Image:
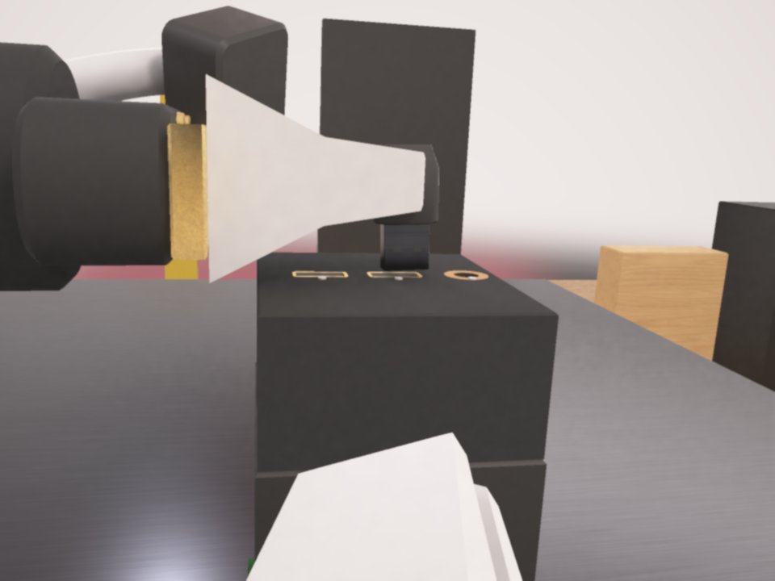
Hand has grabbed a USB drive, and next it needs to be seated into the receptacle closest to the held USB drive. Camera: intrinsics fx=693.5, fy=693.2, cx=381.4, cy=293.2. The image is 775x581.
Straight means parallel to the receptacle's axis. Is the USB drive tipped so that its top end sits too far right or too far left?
left
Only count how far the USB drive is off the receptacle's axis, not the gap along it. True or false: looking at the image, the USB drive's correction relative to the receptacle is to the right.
False
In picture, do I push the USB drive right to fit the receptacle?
No
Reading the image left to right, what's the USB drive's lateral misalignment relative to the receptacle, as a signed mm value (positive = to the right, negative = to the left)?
+2.5 mm
